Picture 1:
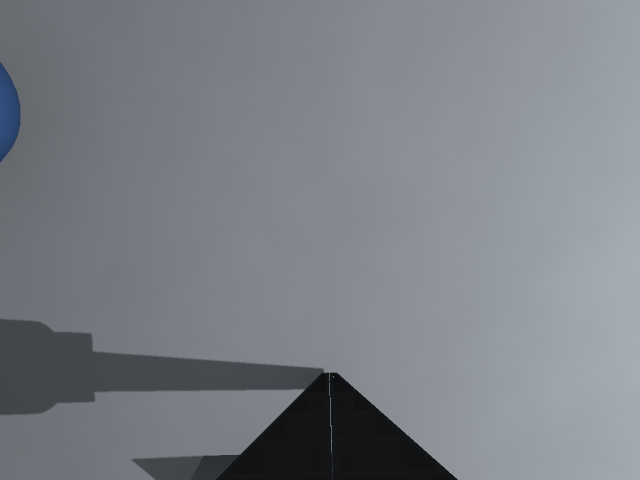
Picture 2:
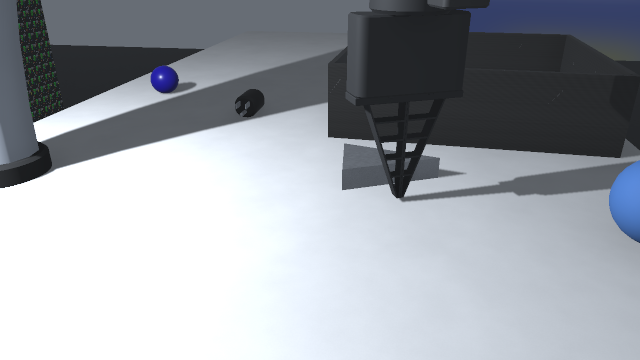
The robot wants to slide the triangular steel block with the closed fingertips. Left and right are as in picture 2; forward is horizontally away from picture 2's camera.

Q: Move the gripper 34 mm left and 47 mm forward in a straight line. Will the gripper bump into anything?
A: Yes.
